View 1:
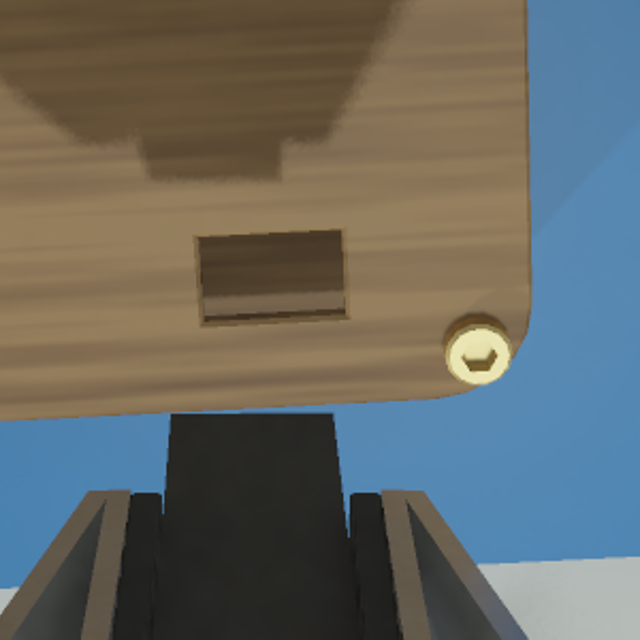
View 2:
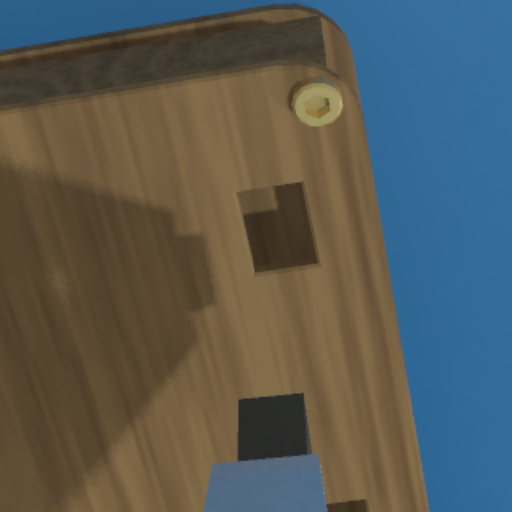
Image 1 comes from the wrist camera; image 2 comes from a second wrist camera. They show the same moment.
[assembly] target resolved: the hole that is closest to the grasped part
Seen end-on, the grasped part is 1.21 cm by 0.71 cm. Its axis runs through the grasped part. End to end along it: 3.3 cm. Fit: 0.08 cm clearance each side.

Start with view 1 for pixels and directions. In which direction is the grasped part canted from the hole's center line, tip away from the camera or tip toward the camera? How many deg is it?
0°
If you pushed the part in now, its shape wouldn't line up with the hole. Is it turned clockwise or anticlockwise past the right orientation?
It's turned clockwise past it.
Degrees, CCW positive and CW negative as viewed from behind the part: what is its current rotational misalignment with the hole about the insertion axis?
-3°
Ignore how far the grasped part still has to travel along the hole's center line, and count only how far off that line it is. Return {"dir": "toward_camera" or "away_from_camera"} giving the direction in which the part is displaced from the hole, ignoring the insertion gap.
{"dir": "toward_camera"}
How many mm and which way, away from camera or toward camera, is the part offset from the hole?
1.2 mm toward the camera.
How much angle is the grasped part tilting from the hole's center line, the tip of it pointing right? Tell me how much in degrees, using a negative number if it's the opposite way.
-1
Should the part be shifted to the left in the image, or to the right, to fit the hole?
It should be shifted to the right.
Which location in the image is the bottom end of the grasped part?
(252, 456)
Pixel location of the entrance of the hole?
(272, 277)
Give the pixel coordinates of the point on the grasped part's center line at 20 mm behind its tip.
(255, 620)
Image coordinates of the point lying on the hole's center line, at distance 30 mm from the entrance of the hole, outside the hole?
(276, 436)
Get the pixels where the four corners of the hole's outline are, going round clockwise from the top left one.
(197, 238), (342, 230), (346, 316), (203, 323)
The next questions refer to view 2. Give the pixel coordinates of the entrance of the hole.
(277, 230)
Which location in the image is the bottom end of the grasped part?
(277, 437)
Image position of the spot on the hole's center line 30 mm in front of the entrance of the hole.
(284, 389)
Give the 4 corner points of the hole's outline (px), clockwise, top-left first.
(236, 193), (301, 183), (317, 265), (254, 274)
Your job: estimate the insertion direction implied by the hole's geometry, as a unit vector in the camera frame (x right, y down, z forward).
[0.00, -0.46, 0.89]
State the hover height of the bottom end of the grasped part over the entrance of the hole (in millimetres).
35.2 mm
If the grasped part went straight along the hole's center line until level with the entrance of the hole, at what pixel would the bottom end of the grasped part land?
(270, 242)
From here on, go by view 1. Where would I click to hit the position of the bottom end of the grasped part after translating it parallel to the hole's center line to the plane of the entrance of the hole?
(252, 265)
